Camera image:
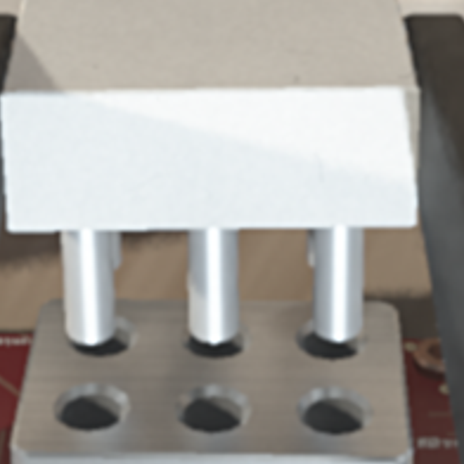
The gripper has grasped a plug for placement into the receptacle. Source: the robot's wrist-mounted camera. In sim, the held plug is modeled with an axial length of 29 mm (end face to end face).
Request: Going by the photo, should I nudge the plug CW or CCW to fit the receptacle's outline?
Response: Nudge it 2° CW.
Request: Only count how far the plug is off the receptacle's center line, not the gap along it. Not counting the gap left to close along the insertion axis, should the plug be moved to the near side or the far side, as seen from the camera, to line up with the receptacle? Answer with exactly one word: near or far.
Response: near
